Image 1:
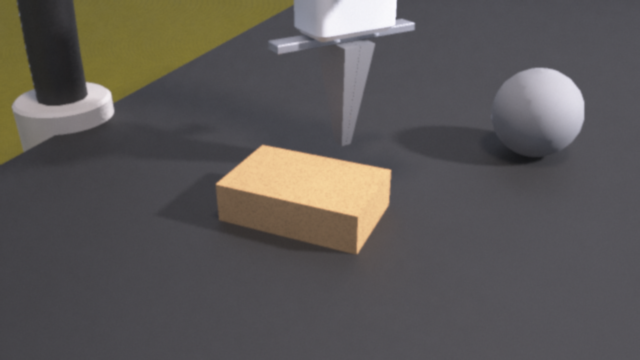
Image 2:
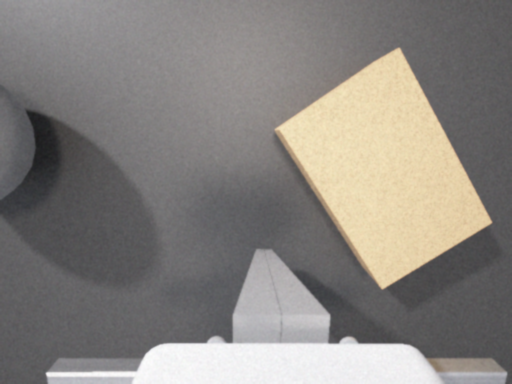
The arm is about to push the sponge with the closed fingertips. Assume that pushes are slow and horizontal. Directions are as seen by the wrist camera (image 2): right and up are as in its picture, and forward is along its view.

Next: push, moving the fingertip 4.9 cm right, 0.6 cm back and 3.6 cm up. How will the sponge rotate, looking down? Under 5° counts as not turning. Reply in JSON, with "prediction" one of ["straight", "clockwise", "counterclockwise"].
{"prediction": "straight"}

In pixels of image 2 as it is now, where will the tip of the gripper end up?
(353, 193)

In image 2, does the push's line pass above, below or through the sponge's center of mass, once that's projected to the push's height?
Through it
